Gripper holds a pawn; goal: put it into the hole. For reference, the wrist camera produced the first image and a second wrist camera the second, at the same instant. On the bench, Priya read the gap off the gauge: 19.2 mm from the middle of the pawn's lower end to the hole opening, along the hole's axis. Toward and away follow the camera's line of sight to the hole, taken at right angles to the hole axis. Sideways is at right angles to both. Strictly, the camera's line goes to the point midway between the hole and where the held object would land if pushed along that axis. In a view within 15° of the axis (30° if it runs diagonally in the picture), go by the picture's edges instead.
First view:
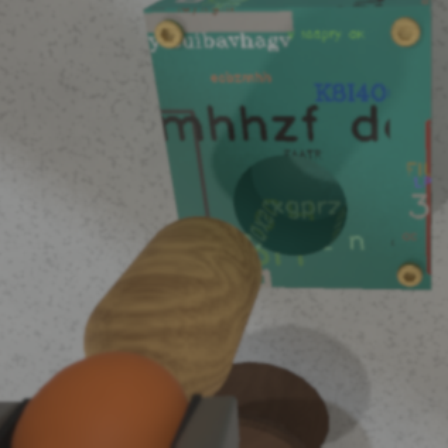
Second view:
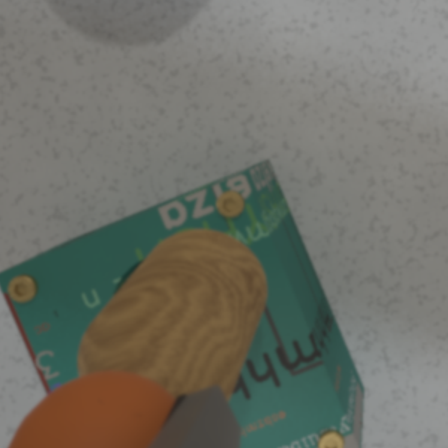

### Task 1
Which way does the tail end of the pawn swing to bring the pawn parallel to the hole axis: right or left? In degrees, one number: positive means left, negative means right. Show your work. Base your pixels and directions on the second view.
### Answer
Leading end at (204, 287)
30 mm back along its center line: (157, 367)
If it were straight, that would be at (159, 337)
The difference has a component of 3.1 px left
At about 5.99 px/mm, that's 3.1 / 5.99 = 0.5 mm
Its tail end leans asin(0.5 / 30) = 1° that way, so its leading end points right
Answer: -1
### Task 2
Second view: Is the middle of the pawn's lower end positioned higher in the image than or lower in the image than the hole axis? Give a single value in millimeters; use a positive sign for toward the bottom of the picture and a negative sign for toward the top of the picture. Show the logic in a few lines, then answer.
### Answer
Leading end at (204, 287), hole at (170, 311)
Gap along the axis ≈ 19.2 mm
Pushed straight in, it lands at (224, 265)
Its miss has a component of 46.1 px toward the top of the picture
Scale that way ≈ 4.13 px/mm
Offset = 46.1 / 4.13 = 11.2 mm
Answer: -11.2
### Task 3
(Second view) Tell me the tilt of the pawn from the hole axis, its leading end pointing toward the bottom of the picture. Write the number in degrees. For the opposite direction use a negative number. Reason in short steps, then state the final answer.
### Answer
Leading end at (204, 287)
30 mm back along its center line: (157, 367)
If it were straight, that would be at (159, 337)
The difference has a component of 31.1 px toward the bottom of the picture
At about 5.84 px/mm, that's 31.1 / 5.84 = 5.3 mm
Its tail end leans asin(5.3 / 30) = 10° that way, so its leading end points toward the top of the picture
Answer: -10
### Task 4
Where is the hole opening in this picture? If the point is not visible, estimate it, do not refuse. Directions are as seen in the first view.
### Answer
(290, 207)
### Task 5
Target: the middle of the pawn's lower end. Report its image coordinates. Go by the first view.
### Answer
(202, 271)
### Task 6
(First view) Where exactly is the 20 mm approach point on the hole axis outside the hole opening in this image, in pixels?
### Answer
(271, 253)
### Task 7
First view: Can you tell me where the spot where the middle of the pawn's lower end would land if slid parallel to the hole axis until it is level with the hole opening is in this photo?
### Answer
(228, 225)
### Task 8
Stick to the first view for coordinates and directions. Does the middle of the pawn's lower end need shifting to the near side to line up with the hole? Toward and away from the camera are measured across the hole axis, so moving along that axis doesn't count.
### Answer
yes
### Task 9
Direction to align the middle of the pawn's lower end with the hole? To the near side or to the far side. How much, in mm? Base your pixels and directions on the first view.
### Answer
12.4 mm to the near side
